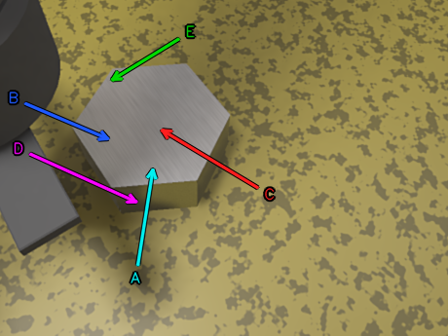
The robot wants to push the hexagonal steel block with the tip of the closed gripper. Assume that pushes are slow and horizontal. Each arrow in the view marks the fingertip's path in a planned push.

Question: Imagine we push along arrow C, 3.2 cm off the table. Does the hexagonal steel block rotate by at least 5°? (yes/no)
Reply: no
